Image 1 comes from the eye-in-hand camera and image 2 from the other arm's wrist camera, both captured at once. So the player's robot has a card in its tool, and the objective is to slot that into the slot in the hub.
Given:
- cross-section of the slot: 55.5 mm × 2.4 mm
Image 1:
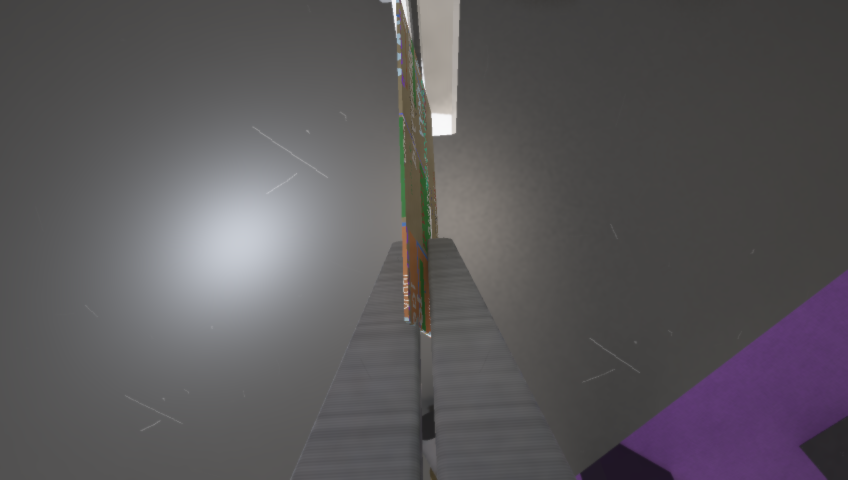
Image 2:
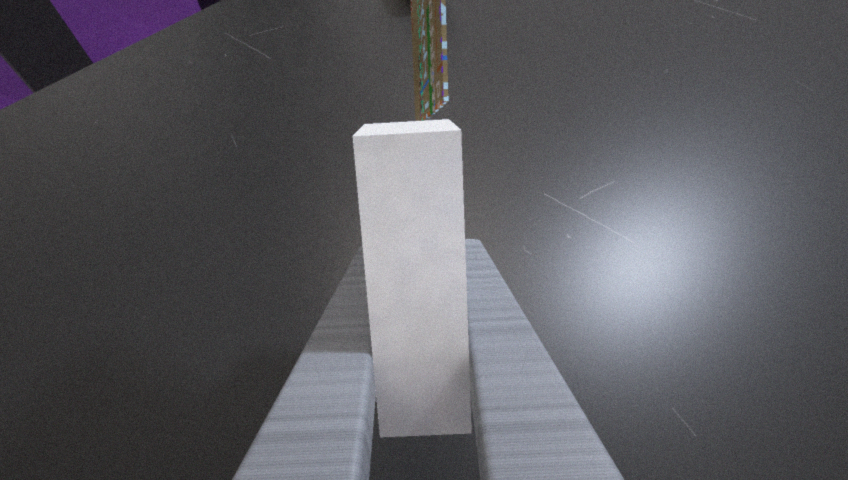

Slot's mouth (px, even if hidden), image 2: (427, 126)
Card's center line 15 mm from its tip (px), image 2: (425, 55)
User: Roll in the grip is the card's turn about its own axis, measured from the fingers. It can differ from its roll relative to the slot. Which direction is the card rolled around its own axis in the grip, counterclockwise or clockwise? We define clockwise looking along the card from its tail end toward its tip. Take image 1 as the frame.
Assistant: Counterclockwise
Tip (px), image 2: (428, 118)
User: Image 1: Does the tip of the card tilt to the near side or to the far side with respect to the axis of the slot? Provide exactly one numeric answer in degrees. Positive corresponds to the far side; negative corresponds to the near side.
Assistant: -4
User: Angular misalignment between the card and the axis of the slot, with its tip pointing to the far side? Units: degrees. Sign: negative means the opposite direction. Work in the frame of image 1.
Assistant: -4
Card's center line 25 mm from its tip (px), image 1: (419, 130)
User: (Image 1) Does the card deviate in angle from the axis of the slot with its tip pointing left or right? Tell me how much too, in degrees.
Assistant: 1° right
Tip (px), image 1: (416, 63)
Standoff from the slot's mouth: 2 mm
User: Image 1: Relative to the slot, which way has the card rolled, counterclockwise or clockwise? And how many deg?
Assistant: 7° counterclockwise
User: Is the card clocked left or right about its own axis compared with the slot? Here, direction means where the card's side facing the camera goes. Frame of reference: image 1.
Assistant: Left
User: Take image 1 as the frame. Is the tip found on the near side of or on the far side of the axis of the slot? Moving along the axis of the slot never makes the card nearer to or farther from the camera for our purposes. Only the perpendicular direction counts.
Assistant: Near side
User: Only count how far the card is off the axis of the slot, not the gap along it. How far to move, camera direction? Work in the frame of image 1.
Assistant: 2 mm away from the camera.
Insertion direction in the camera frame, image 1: [-0.05, -0.92, 0.38]
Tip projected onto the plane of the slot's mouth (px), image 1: (416, 59)
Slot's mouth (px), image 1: (417, 65)
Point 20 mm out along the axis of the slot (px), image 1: (421, 114)
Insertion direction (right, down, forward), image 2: [0.06, 0.97, 0.23]
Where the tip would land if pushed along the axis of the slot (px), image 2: (428, 125)
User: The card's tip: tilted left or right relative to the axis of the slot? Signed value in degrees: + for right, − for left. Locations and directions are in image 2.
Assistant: -1
